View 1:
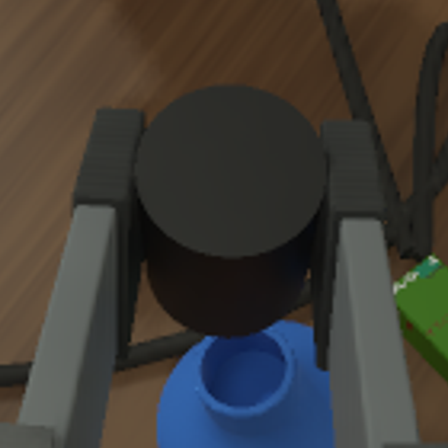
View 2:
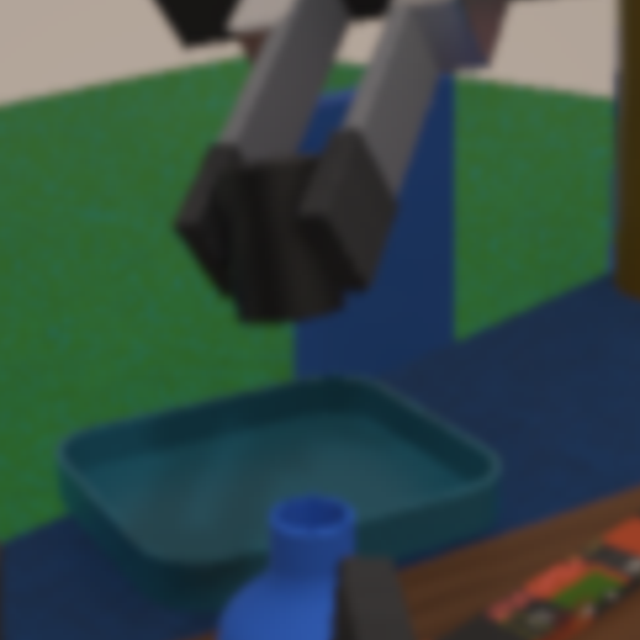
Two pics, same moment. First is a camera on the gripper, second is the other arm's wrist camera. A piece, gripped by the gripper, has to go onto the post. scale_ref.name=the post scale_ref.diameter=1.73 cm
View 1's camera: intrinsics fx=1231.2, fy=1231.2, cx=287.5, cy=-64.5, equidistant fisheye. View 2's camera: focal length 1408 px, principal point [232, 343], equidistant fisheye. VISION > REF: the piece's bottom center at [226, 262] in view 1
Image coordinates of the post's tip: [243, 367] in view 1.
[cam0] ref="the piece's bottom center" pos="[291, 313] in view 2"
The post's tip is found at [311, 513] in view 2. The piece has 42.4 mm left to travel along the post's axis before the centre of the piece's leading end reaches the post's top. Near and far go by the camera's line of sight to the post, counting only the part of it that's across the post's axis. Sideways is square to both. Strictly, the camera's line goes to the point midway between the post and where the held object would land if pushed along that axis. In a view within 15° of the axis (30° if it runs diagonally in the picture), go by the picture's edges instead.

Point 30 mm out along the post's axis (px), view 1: [212, 293]
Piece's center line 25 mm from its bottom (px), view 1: [230, 185]
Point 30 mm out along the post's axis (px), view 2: [308, 377]
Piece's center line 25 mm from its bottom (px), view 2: [272, 185]
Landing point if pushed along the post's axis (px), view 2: [296, 507]
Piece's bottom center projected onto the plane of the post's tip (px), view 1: [266, 373]
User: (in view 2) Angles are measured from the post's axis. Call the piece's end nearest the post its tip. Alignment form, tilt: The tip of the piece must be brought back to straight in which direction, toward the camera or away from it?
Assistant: The tip must be brought back 9° away from the camera.
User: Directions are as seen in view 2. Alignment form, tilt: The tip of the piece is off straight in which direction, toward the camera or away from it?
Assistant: The tip is off straight by 9° toward the camera.
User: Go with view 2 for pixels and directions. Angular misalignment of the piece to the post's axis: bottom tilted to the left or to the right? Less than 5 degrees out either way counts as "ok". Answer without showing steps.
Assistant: Right
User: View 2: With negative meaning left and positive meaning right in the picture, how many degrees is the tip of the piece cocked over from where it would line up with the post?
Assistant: 7°
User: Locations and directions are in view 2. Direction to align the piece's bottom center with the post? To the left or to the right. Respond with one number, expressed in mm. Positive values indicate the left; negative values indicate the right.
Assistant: -3.0
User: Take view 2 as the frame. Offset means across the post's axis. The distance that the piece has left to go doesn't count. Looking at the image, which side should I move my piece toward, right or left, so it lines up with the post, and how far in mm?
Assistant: Right, 3.0 mm
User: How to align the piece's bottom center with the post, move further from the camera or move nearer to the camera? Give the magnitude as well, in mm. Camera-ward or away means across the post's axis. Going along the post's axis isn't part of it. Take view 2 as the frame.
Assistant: Nearer, 2.8 mm
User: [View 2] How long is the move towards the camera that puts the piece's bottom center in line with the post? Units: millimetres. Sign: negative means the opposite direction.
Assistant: +2.8
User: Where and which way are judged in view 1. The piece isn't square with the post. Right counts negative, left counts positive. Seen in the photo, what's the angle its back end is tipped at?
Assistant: -8°
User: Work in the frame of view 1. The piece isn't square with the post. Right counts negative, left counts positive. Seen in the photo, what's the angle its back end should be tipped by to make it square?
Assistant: 8°
